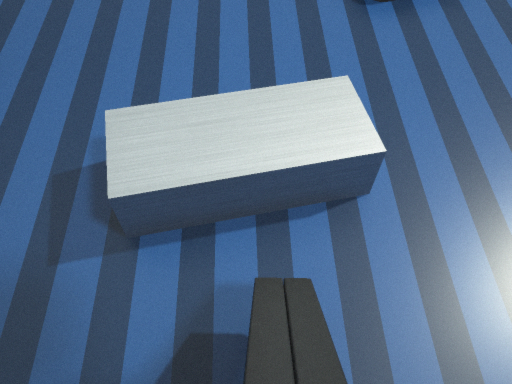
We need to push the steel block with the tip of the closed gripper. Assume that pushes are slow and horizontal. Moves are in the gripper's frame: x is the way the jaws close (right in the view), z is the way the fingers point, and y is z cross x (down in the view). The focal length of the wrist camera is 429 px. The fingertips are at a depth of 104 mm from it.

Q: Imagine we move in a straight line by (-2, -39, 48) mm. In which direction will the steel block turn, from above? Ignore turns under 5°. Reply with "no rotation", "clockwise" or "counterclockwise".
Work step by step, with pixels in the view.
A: The push goes from (282, 294) to (272, 112).
In the view, it goes mostly up.
The center of mass is at (241, 153). Projected to the push's height, it's at (241, 146).
The push's line passes right of the center of mass.
Pushing up, right of the center of mass, turns it counterclockwise.
Answer: counterclockwise

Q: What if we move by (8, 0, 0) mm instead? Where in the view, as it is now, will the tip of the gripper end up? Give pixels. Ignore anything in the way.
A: (317, 295)

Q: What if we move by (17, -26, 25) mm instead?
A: (342, 166)
